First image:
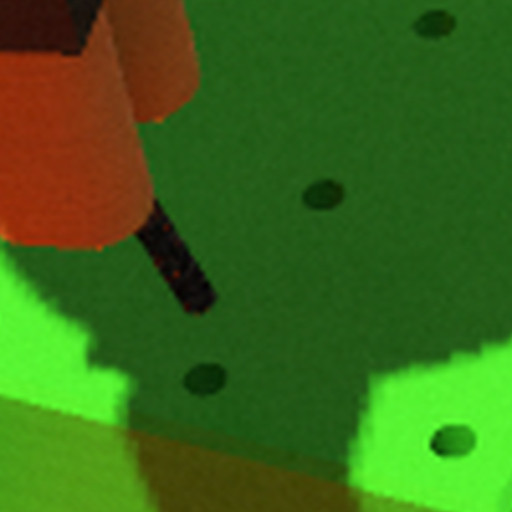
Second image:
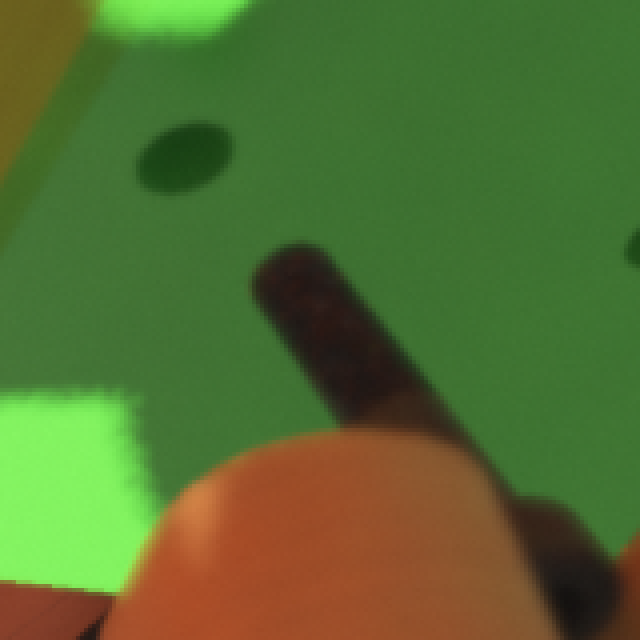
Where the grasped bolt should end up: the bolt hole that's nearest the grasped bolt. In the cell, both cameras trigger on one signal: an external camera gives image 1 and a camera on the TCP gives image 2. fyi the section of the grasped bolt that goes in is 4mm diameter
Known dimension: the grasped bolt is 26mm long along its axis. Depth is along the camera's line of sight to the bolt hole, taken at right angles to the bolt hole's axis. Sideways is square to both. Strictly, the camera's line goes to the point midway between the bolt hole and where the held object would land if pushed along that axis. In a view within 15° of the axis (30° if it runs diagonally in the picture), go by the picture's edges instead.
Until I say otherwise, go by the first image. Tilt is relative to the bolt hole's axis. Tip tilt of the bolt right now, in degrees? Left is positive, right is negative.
-14°

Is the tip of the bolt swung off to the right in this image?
Yes.

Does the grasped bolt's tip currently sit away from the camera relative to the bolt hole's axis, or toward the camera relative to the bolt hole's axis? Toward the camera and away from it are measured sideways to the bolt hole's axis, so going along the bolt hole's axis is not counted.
Away

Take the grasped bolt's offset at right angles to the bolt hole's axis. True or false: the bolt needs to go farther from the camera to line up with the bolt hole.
False

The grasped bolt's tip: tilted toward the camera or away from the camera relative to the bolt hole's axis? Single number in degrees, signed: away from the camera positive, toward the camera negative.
-7

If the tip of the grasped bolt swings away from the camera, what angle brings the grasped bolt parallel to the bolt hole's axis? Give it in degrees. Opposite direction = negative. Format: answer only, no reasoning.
7

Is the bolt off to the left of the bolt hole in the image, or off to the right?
It's off to the right.

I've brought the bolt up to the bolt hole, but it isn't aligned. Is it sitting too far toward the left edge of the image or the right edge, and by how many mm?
The right edge, 2 mm
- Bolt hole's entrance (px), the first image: (205, 379)
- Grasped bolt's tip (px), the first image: (201, 303)
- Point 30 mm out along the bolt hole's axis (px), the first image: (149, 174)
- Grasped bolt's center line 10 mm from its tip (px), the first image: (158, 236)
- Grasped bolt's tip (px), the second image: (289, 276)
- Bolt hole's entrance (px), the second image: (184, 159)
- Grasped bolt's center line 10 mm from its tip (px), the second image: (372, 388)
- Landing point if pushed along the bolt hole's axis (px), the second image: (245, 163)
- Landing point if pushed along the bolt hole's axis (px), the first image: (215, 357)

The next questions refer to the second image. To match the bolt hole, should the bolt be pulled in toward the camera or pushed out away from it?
Pulled in

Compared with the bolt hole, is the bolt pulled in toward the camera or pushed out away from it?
Pushed out

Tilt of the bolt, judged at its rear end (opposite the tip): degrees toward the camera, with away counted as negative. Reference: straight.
14°

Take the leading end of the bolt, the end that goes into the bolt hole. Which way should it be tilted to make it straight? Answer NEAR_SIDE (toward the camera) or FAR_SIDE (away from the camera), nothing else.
NEAR_SIDE

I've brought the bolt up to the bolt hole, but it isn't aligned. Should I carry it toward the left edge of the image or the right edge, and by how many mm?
The left edge, 3 mm

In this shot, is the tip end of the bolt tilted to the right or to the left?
It's tilted to the left.
